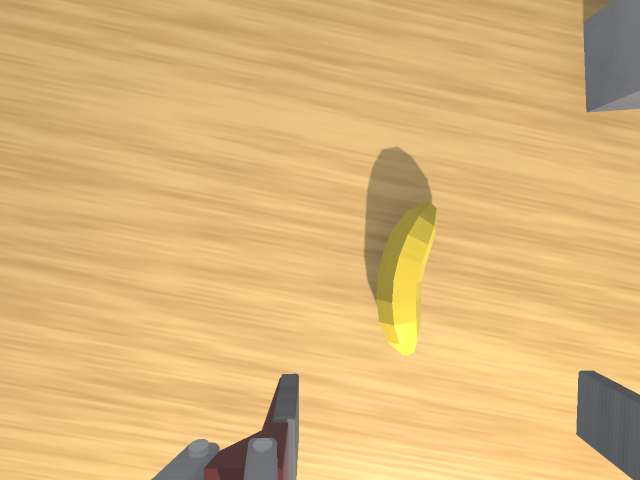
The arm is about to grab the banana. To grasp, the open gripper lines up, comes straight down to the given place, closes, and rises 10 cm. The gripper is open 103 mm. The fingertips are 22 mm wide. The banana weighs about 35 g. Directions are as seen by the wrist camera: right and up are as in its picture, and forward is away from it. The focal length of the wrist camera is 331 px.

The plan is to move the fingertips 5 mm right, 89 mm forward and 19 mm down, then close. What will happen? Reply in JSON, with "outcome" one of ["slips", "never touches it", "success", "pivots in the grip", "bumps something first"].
{"outcome": "slips"}
